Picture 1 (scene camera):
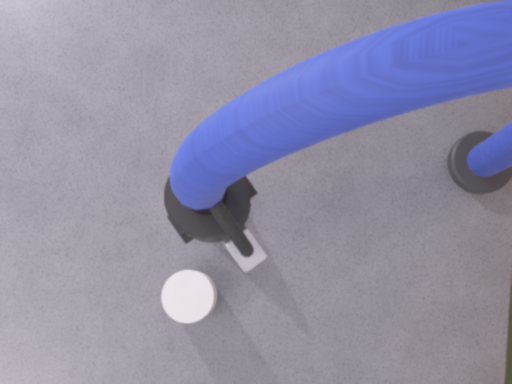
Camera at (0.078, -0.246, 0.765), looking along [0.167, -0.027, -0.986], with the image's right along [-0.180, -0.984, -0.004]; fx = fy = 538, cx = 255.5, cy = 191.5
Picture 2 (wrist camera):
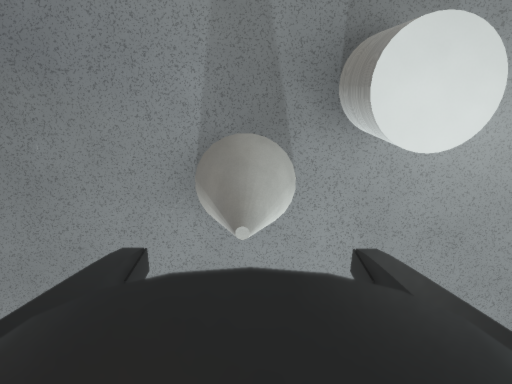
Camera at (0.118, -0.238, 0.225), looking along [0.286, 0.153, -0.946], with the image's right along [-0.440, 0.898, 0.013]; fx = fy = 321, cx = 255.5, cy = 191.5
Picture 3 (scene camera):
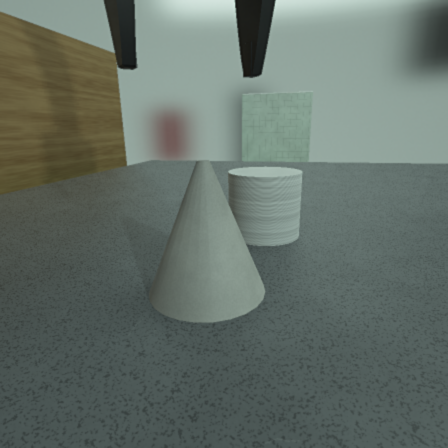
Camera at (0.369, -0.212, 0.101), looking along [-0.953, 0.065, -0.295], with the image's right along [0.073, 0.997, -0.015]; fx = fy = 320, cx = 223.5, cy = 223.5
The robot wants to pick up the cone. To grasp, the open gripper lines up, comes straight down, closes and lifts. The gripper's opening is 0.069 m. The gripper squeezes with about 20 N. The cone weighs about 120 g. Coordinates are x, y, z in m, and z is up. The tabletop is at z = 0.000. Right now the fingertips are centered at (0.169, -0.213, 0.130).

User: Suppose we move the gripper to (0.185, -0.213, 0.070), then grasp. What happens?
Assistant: It's held firmly, and lifts cleanly.

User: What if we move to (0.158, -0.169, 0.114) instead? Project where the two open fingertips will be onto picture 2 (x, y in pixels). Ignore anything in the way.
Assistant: (277, 257) and (450, 258)

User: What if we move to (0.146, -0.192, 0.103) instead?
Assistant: (237, 198) and (406, 199)
